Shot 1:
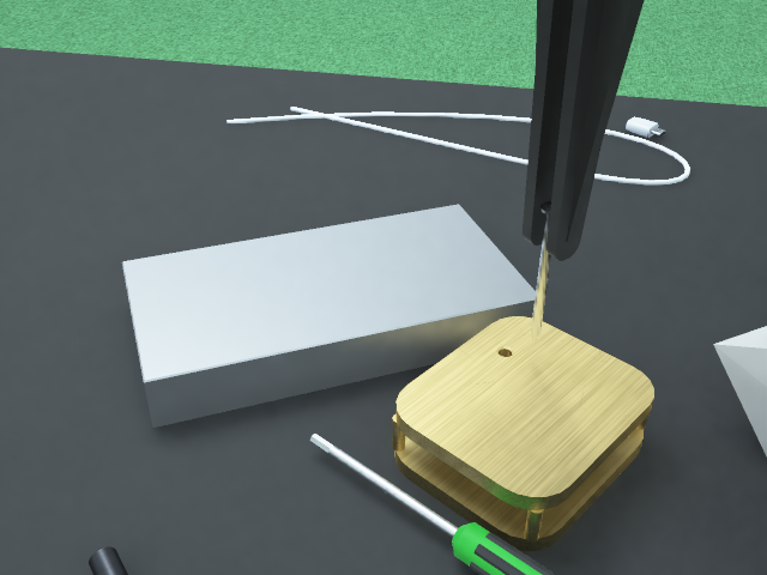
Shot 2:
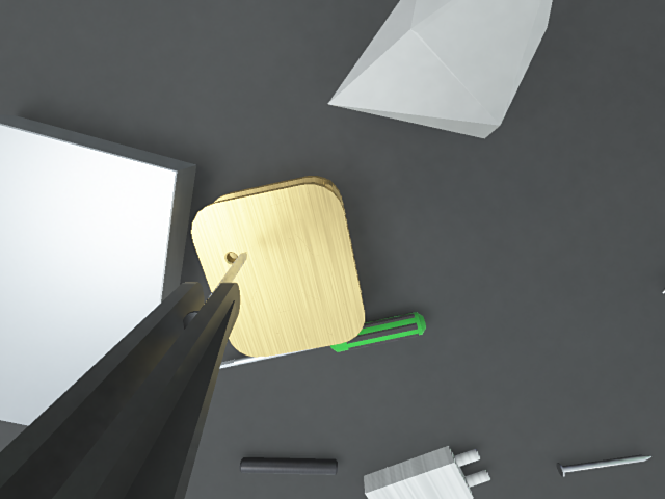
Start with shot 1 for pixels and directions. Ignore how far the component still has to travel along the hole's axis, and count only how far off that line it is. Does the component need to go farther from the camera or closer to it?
Farther from the camera, by 2.0 mm.

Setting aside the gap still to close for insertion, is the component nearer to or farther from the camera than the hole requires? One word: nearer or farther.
nearer

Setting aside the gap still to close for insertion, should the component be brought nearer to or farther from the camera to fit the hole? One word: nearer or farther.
farther

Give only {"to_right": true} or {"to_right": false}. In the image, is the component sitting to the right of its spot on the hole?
{"to_right": true}
